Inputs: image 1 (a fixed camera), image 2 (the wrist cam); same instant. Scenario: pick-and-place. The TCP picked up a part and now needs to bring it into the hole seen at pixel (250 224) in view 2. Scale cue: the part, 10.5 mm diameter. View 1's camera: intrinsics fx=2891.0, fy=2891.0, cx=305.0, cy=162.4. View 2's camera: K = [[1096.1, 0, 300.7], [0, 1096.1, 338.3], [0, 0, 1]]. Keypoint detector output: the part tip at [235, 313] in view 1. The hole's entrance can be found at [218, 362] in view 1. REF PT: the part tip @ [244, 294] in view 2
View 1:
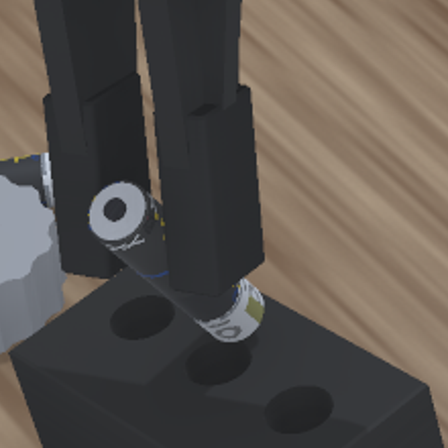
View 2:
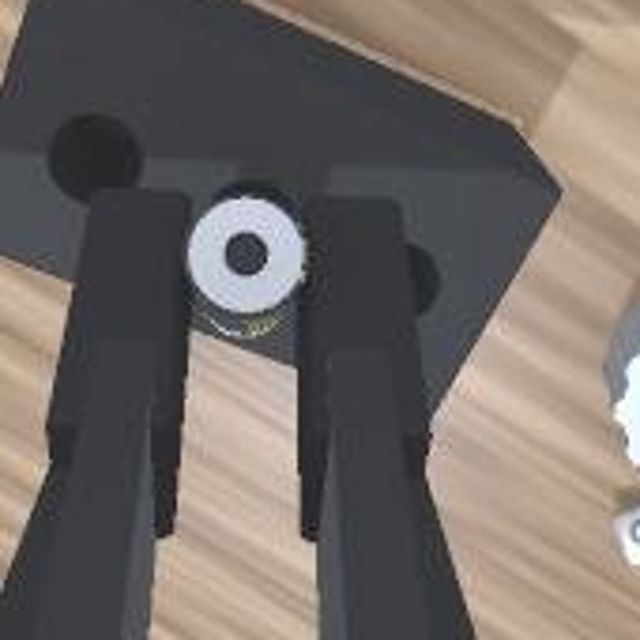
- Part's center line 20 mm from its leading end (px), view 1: [184, 268]
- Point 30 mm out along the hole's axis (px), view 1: [175, 220]
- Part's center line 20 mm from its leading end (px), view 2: [245, 280]
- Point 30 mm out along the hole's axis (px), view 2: [248, 332]
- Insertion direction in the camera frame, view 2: [-0.03, -0.45, 0.89]
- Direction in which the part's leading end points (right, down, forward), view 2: [-0.05, 0.03, 1.00]
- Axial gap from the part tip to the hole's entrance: 4.2 mm
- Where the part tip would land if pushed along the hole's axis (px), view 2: [245, 280]
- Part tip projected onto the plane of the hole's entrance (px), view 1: [241, 332]
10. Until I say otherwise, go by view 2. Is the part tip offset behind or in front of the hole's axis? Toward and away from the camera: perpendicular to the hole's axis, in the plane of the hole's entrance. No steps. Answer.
Behind
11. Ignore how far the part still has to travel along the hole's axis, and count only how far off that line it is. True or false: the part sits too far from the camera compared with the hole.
True
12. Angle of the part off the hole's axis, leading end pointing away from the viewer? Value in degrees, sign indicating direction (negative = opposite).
29
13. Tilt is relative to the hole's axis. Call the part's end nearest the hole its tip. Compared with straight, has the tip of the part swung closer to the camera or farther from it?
farther
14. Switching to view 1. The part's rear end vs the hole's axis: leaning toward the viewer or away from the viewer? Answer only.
Toward
